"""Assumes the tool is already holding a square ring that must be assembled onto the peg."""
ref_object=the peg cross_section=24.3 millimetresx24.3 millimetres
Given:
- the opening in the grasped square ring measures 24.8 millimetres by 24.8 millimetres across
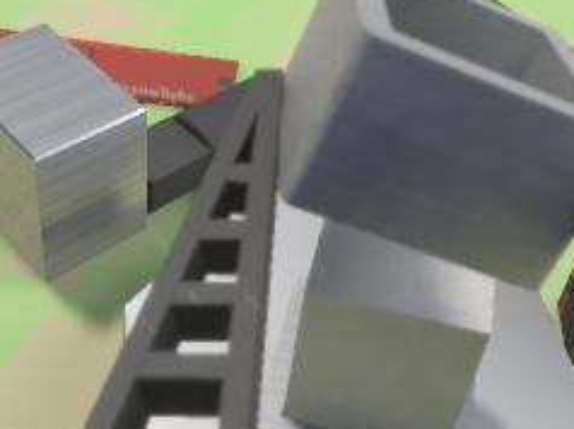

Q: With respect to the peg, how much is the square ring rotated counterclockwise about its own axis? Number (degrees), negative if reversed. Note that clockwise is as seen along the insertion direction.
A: 10
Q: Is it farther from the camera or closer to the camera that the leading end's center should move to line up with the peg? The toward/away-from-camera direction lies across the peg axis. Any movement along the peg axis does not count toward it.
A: farther
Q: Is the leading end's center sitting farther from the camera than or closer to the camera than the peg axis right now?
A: closer
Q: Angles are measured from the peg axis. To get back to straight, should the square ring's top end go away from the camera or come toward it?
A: Toward
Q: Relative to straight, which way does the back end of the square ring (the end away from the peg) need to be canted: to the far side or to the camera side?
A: Camera side
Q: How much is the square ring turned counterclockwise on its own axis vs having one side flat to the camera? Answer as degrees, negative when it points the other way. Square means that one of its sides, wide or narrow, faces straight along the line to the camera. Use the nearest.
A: 20
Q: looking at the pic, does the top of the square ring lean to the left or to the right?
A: right
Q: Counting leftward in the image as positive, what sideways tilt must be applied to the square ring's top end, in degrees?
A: 13°
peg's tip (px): (409, 242)
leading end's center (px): (398, 176)
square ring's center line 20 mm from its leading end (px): (474, 37)
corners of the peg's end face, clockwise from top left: (339, 165), (500, 202), (491, 334), (304, 289)
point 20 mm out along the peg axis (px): (438, 134)
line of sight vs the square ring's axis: 65°
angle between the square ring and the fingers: 110°
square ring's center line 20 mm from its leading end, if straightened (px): (430, 45)
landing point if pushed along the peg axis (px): (377, 261)
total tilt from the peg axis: 22°
